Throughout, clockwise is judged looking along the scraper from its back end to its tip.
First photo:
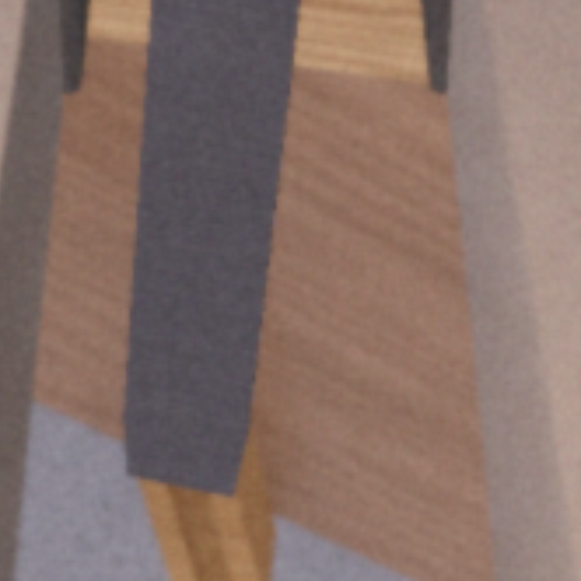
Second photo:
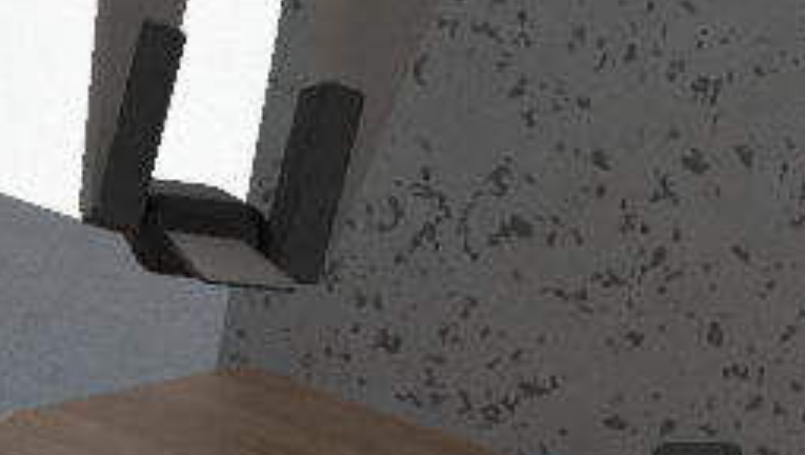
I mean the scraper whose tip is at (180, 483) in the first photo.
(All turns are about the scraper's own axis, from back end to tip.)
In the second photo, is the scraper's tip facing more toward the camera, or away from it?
toward
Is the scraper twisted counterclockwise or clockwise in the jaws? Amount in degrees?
10° clockwise
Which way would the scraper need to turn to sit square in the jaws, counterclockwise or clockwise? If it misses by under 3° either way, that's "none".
counterclockwise
